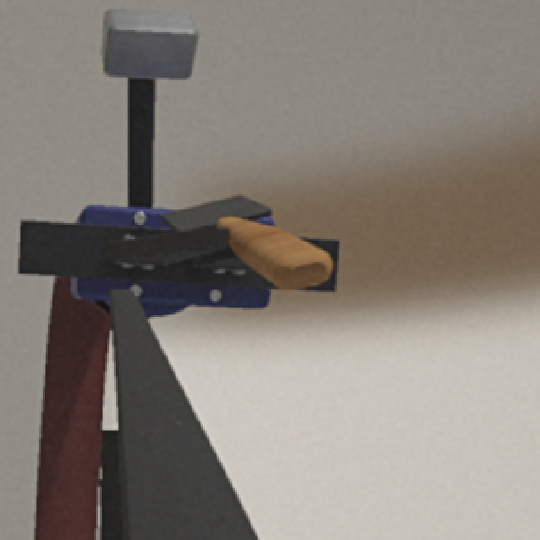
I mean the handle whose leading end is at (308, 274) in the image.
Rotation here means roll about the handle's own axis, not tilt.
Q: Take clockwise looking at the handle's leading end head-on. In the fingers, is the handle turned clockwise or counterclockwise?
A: Counterclockwise
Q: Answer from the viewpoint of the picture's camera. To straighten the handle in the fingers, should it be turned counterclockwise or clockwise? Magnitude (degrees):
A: 17° clockwise
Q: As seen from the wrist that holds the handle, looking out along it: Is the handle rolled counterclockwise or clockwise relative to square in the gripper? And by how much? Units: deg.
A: 17° clockwise
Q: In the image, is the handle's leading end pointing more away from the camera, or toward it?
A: Toward
